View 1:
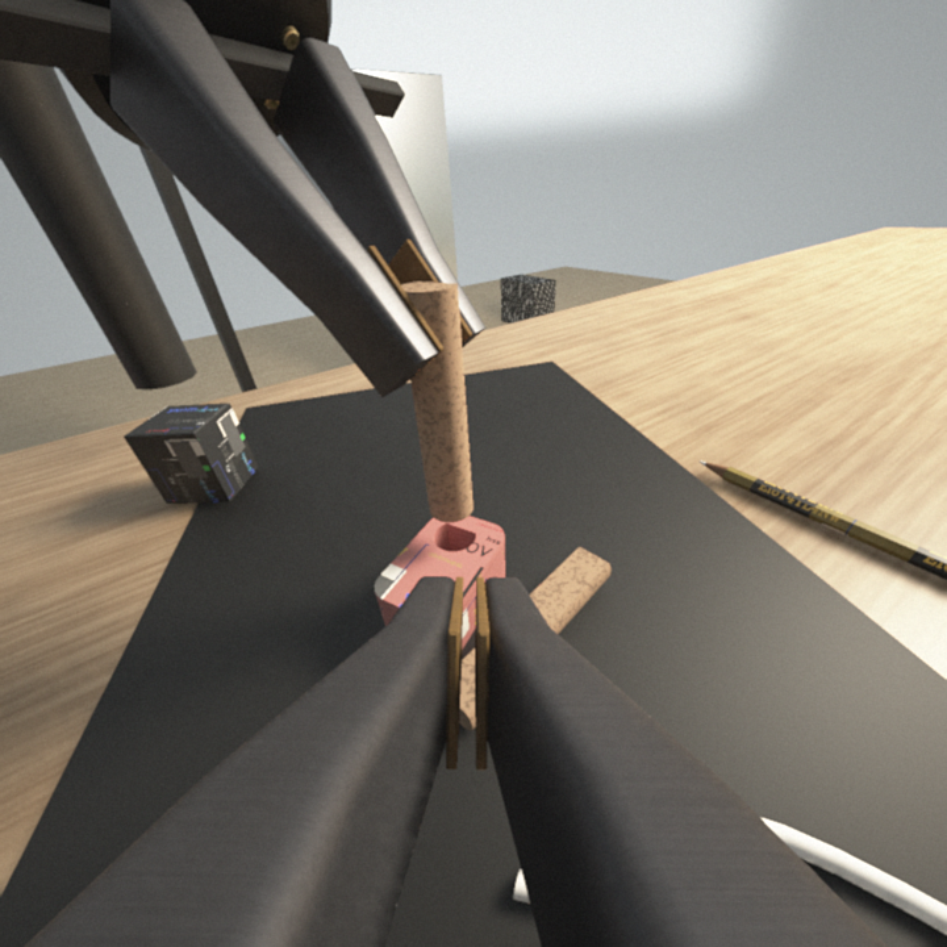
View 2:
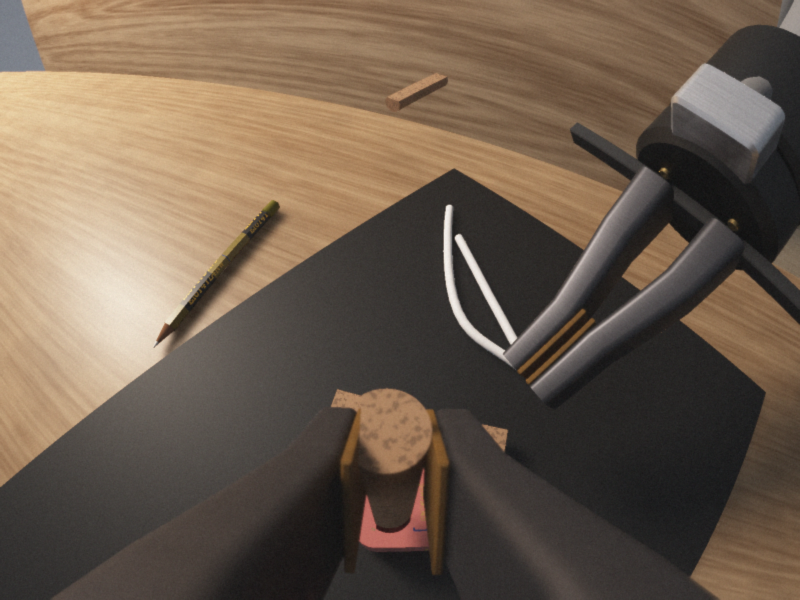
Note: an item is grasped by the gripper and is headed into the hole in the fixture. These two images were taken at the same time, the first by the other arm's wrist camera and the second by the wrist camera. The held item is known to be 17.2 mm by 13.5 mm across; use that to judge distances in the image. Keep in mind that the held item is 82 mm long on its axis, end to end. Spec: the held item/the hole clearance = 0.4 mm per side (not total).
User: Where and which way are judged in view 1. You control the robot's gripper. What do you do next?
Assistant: Turn the item 2.1° counterclockwise, as seen from its rear end. Then guide it straight in.
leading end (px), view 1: [451, 508]
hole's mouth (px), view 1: [454, 536]
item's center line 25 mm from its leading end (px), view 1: [445, 455]
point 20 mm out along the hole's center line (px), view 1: [450, 498]
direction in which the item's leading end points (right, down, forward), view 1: [0.05, 0.82, 0.57]
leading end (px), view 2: [389, 505]
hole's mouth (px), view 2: [389, 511]
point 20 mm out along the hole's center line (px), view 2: [390, 502]
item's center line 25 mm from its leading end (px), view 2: [388, 491]
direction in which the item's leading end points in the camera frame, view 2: [-0.01, 0.60, 0.80]
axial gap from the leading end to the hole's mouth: 15 mm
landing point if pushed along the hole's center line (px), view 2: [389, 511]
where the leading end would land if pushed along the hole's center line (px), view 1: [454, 535]

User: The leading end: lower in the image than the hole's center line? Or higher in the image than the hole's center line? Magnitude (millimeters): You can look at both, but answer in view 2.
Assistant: 0 mm

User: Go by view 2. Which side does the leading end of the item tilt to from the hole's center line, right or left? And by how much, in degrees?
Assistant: 0.8° right

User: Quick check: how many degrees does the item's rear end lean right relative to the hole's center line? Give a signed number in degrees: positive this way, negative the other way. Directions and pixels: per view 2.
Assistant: -0.8
